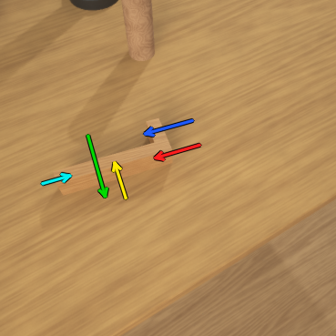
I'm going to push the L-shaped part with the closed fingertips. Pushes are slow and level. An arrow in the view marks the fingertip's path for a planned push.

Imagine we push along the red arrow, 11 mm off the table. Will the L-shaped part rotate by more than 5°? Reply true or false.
false
